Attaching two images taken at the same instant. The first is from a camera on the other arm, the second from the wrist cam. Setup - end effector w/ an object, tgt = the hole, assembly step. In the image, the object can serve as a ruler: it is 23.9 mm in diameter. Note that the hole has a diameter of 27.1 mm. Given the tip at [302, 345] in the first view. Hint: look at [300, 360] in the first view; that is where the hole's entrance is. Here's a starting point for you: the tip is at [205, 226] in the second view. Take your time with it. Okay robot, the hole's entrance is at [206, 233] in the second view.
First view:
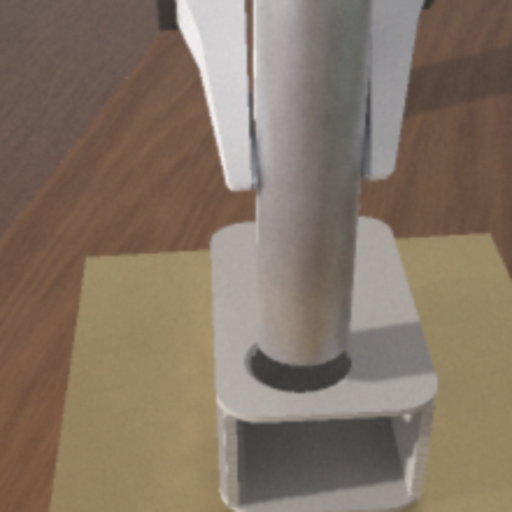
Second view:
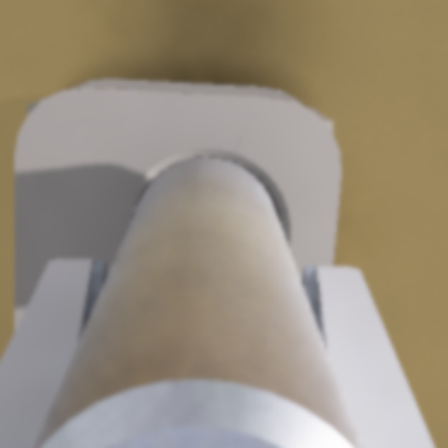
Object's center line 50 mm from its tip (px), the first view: [309, 156]
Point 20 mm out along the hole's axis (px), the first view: [302, 293]
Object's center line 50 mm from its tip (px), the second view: [203, 311]
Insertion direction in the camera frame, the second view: [0.01, -0.26, 0.97]
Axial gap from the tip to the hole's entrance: 6.4 mm
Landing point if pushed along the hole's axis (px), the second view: [206, 219]
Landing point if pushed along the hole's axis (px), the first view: [302, 365]

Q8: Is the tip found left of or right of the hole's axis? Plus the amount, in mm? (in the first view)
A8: Right, 0.5 mm

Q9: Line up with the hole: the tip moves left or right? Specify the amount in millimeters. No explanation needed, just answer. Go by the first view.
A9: Left, 0.5 mm

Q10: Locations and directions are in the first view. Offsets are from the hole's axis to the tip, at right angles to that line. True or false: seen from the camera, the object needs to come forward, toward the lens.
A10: False

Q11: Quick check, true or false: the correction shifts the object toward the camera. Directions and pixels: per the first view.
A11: False

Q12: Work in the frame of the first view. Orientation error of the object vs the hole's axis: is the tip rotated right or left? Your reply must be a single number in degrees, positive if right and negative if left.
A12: 0.0
